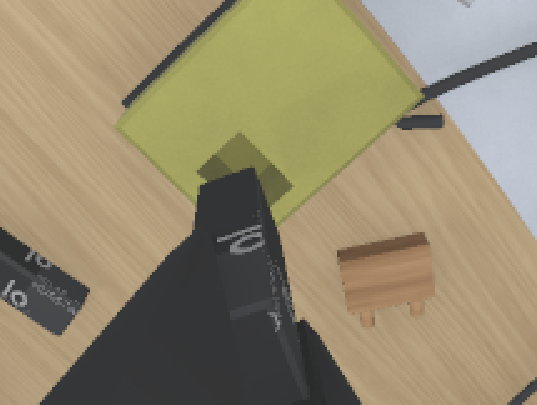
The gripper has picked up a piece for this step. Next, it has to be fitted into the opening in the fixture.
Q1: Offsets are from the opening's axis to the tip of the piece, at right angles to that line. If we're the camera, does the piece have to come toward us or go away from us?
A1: away from us

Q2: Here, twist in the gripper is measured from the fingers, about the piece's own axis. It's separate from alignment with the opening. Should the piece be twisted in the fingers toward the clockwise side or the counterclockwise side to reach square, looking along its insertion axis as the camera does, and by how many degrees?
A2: the counterclockwise side, 23.3 degrees

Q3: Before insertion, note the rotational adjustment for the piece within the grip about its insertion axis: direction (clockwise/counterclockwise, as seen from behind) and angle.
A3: Counterclockwise, 23.3°

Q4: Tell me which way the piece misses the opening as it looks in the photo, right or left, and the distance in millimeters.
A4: Left, 1.8 millimeters

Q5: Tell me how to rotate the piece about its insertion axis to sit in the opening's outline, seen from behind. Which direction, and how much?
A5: Counterclockwise, 23.3 degrees

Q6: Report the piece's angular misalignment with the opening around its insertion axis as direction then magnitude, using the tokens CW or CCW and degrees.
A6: CW 23.3

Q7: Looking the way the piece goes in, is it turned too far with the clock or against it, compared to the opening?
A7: With it
